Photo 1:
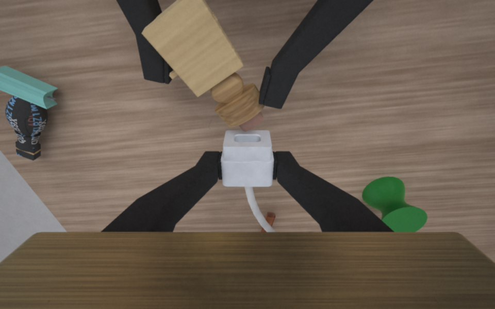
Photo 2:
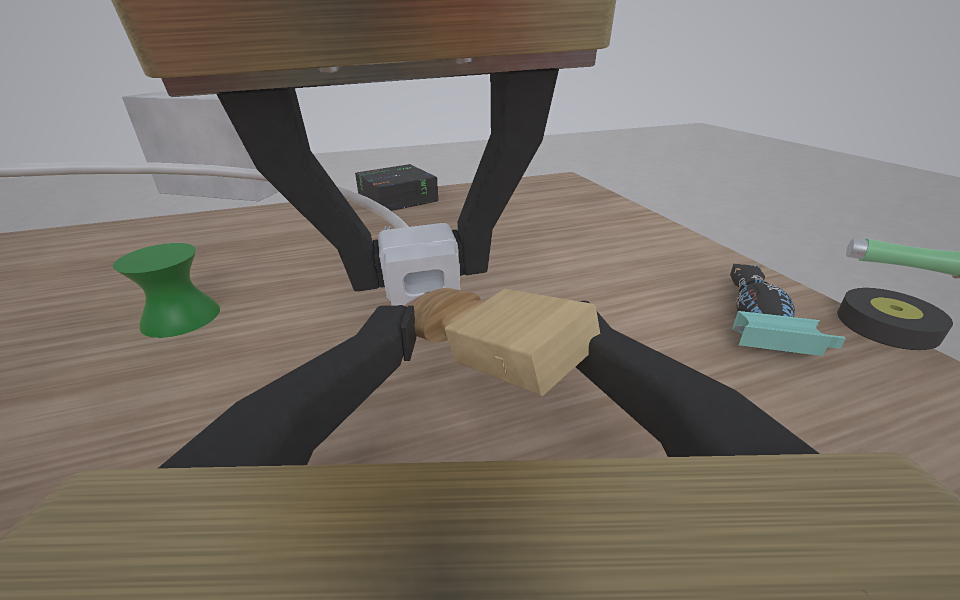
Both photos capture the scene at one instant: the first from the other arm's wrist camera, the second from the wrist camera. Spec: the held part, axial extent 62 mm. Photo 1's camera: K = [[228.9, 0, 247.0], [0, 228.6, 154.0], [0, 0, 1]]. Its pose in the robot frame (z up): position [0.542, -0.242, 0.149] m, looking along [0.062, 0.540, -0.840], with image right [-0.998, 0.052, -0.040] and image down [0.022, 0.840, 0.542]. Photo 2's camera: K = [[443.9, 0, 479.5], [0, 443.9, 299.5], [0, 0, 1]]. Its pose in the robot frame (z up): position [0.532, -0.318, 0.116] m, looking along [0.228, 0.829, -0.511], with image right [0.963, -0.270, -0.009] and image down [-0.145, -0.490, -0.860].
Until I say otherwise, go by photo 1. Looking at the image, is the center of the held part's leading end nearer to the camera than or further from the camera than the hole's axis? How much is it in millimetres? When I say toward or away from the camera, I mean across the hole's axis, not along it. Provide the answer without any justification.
further, 5.7 mm
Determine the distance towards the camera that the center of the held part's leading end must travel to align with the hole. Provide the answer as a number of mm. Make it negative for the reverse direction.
5.7
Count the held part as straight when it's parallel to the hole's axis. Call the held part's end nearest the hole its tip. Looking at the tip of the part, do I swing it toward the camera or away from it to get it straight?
Toward
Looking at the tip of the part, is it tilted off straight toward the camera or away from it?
Away
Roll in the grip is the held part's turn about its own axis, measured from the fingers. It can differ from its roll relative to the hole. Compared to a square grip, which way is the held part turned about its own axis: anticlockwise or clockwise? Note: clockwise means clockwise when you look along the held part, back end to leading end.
anticlockwise
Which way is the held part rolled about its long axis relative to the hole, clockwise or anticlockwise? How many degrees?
anticlockwise, 7 degrees
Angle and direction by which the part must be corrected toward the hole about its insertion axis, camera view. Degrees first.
7° clockwise
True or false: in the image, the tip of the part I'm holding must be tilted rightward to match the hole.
False
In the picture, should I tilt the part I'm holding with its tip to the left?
Yes
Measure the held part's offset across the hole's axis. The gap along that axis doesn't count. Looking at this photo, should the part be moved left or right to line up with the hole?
It should be moved left.
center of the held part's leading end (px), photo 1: (252, 123)
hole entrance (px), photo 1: (247, 138)
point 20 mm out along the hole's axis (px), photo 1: (247, 101)
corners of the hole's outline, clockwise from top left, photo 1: (235, 134), (260, 134), (260, 141), (234, 141)
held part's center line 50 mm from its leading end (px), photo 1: (190, 38)
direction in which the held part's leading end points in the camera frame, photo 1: [0.51, 0.58, 0.64]
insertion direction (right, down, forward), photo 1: [0.00, 0.85, 0.52]
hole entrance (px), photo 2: (424, 283)
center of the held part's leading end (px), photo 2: (419, 307)
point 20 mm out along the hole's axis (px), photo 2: (432, 315)
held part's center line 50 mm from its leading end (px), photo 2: (531, 337)
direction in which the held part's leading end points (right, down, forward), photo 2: [-0.66, -0.14, 0.73]
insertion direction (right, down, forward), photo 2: [-0.22, -0.52, 0.82]
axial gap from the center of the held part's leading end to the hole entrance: 6.1 mm
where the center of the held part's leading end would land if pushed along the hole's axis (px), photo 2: (418, 298)
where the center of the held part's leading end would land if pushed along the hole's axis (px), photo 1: (252, 133)
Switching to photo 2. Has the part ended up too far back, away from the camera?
Yes
